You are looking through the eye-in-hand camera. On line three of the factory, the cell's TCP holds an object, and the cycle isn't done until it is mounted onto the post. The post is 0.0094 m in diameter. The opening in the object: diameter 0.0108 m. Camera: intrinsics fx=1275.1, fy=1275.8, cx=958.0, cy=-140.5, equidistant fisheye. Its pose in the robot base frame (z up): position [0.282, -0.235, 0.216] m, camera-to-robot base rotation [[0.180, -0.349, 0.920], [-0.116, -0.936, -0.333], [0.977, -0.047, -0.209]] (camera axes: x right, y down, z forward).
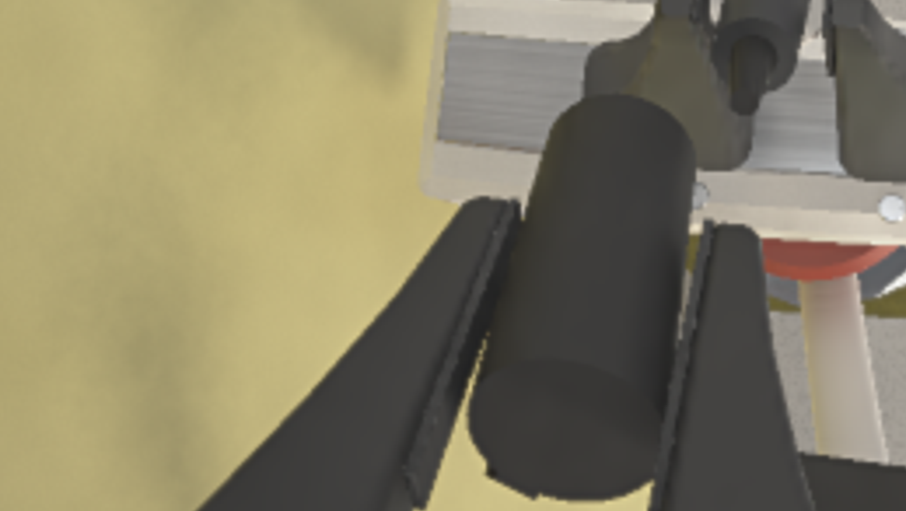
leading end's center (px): (620, 158)
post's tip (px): (743, 103)
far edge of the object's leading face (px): (605, 218)
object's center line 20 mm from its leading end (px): (594, 288)
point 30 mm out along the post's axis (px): (700, 306)
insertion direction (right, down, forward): [-0.04, -0.32, 0.95]
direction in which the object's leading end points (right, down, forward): [-0.12, -0.32, 0.94]
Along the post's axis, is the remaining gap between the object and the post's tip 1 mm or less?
yes
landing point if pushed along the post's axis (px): (622, 154)
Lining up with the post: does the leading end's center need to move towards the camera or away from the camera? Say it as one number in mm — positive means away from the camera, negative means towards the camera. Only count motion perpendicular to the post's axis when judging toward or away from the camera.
-9
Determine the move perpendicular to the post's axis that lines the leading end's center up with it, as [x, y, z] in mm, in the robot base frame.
[2.9, 4.3, 12.3]
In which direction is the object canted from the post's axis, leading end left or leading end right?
left
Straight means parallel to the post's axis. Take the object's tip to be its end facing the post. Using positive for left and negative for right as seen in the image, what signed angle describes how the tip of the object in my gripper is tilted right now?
4°
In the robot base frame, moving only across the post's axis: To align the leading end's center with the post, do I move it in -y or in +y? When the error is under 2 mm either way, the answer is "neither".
+y
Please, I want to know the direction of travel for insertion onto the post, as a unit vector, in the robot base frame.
[0.97, -0.01, -0.22]
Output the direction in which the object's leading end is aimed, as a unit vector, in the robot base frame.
[0.96, 0.00, -0.30]
